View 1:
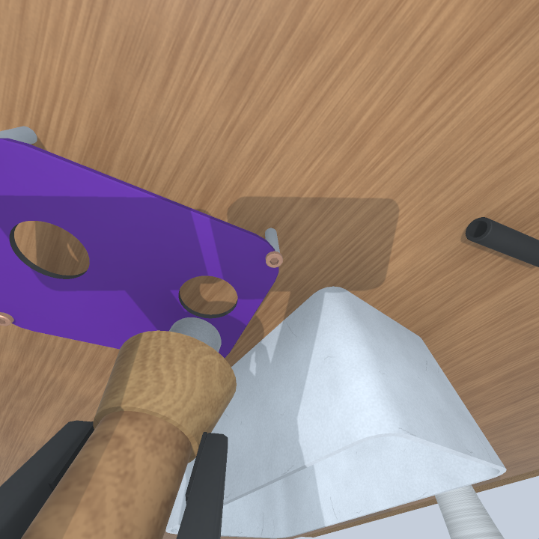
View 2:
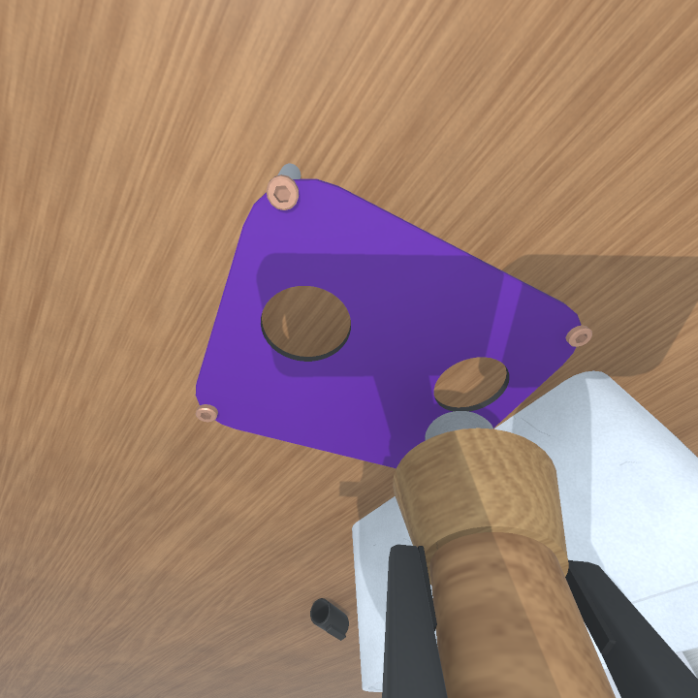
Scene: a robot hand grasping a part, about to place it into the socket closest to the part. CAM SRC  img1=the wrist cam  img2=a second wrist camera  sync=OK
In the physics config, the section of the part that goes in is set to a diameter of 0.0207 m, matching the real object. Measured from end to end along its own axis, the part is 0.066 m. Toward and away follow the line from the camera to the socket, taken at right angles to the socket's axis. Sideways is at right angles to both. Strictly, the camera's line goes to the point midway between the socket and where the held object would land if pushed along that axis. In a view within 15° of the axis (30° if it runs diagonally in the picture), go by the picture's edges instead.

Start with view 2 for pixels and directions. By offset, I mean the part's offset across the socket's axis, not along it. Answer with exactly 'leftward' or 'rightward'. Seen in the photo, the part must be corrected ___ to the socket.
rightward
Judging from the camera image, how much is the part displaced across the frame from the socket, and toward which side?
10 mm toward the left
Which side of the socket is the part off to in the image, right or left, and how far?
Left, 10 mm
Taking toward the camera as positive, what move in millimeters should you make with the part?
8 mm
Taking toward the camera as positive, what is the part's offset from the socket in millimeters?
-8 mm
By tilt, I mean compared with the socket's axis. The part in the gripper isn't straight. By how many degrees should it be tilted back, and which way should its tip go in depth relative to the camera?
11°, tip toward the camera
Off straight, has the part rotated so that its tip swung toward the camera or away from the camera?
Away from the camera
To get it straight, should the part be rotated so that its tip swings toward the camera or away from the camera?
Toward the camera
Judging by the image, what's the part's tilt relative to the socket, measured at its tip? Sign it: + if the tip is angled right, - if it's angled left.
5°
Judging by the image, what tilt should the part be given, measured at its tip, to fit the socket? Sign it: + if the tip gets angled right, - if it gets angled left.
-5°
